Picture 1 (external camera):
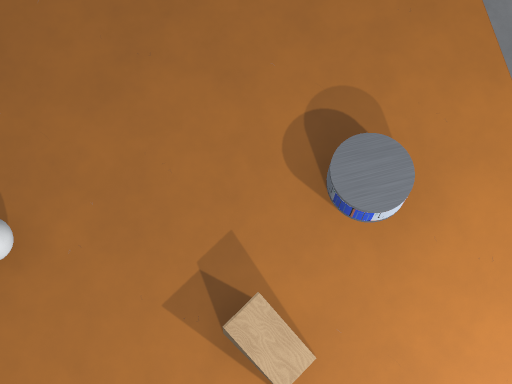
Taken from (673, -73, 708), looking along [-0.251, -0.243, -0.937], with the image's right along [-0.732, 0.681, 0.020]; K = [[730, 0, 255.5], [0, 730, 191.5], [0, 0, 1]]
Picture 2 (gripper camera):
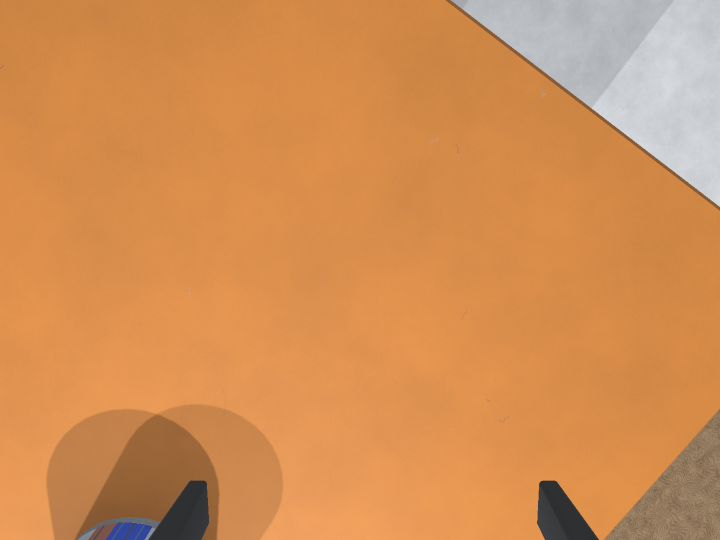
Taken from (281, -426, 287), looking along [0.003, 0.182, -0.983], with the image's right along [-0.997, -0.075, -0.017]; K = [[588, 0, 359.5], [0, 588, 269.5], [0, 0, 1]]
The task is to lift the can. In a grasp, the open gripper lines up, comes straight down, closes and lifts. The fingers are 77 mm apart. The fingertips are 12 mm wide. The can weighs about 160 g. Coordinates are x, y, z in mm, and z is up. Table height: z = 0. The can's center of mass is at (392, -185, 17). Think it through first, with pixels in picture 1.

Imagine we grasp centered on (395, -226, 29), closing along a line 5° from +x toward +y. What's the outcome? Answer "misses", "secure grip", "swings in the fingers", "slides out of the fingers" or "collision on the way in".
Open fingertips: (316, 174) and (364, 123)
Their height above the table: 29 mm
Way in: clear.
The fingers overlap it by 6 mm from their tips.
They meet a corner or a slope.
That's too steep for friction to hold.
Answer: slides out of the fingers
